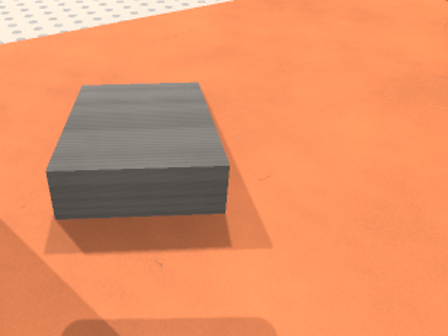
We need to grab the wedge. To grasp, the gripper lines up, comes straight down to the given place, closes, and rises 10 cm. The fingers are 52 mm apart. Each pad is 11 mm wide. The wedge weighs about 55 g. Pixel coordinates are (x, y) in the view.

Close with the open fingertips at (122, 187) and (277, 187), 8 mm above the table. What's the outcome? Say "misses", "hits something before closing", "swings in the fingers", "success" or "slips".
hits something before closing
